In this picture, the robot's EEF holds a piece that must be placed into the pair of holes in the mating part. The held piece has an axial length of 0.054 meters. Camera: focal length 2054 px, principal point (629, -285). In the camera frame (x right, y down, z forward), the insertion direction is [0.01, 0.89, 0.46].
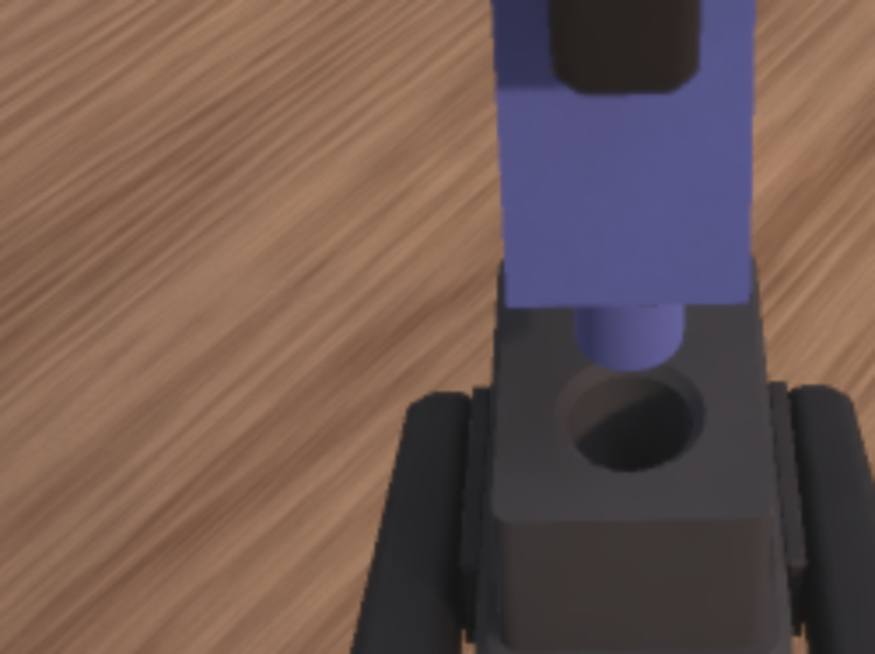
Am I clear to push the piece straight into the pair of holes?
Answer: Yes. It's lined up and straight, so slide it straight in.
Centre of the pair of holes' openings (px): (628, 304)
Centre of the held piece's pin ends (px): (627, 232)
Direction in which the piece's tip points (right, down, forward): [0.01, 0.89, 0.46]
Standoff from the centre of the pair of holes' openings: 5.9 mm
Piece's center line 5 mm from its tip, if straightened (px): (625, 168)
